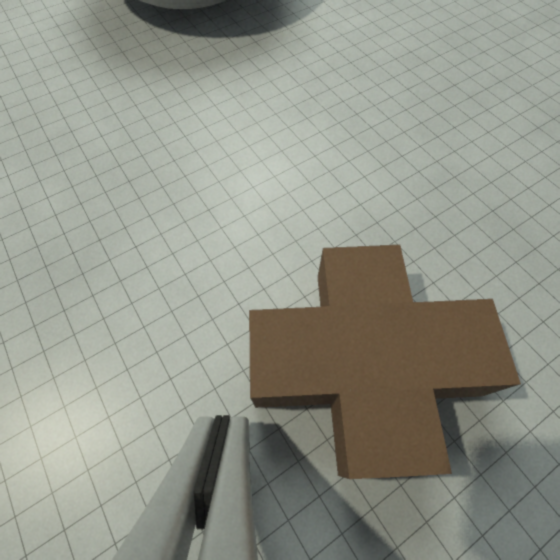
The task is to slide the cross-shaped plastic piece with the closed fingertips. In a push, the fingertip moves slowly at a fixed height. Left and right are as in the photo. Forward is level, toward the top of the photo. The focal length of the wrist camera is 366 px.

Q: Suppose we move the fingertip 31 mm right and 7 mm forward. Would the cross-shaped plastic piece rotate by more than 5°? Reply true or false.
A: false
